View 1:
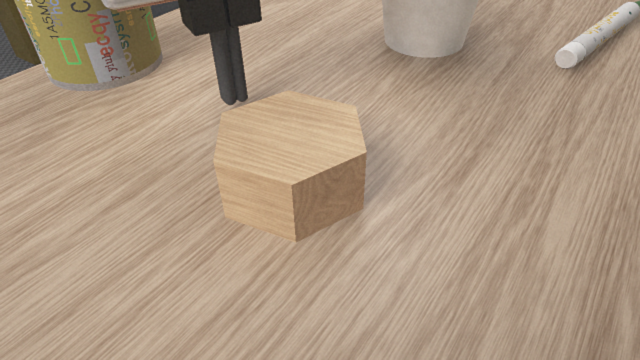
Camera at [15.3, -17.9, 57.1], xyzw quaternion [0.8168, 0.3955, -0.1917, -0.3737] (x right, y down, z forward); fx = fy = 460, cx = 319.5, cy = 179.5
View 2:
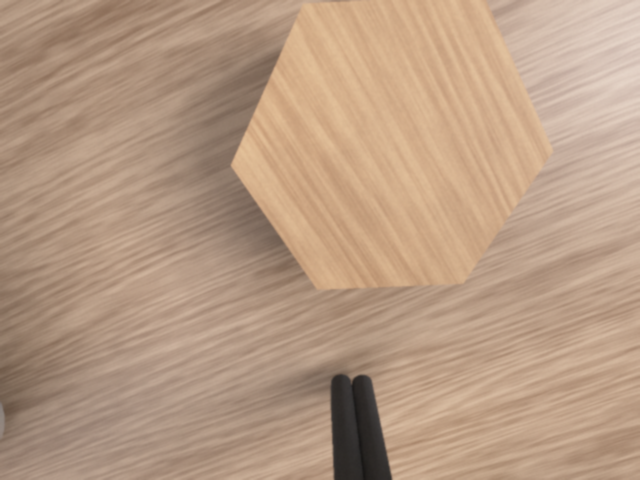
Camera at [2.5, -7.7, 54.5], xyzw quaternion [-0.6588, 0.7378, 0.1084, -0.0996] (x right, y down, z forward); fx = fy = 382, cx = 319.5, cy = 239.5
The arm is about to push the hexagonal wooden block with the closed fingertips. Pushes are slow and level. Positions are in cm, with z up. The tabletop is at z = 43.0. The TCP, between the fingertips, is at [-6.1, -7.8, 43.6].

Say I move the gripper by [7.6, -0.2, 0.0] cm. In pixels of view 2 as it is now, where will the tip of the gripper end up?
[334, 158]

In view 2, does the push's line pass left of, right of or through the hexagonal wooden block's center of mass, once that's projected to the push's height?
Left of it

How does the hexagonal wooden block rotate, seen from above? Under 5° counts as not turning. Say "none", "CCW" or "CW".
CW
